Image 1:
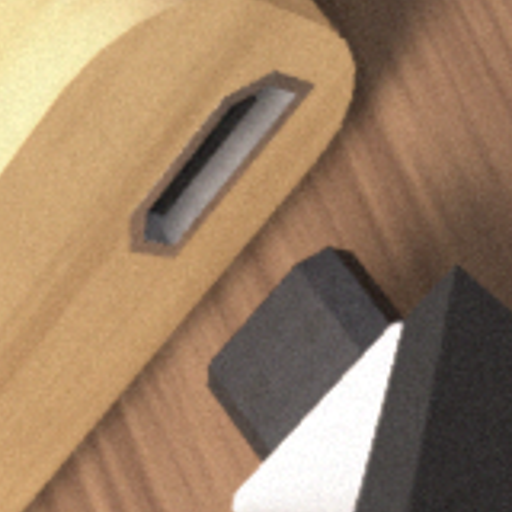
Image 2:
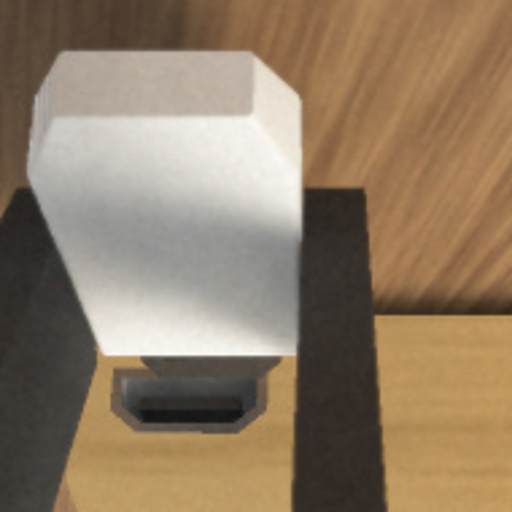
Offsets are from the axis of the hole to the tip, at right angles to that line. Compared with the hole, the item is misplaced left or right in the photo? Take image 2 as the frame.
Right
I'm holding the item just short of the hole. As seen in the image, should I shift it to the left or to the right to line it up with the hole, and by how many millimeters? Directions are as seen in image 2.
To the left, 3.3 mm
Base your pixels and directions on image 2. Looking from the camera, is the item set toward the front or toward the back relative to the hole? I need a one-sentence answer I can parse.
It is set toward the front.
